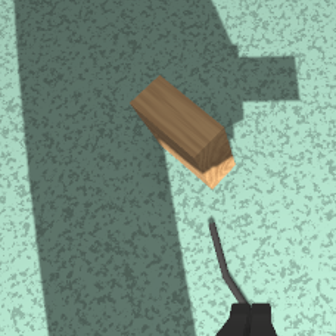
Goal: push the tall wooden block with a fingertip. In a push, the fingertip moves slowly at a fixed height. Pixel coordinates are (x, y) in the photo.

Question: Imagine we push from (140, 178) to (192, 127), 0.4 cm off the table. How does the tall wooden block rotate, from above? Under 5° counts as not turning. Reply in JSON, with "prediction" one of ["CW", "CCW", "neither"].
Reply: {"prediction": "CW"}
